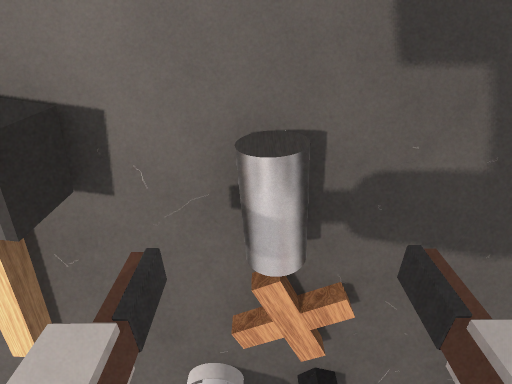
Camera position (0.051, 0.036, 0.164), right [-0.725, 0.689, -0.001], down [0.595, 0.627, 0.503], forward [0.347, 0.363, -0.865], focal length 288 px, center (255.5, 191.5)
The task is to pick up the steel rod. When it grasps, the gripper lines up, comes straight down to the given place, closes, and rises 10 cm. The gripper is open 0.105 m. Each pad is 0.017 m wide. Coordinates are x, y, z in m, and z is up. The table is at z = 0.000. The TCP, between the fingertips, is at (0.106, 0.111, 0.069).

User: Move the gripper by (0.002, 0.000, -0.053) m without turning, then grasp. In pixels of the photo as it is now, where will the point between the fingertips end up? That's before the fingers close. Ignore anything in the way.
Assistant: (273, 202)

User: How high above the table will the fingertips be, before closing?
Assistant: 0.016 m

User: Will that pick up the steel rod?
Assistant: Yes
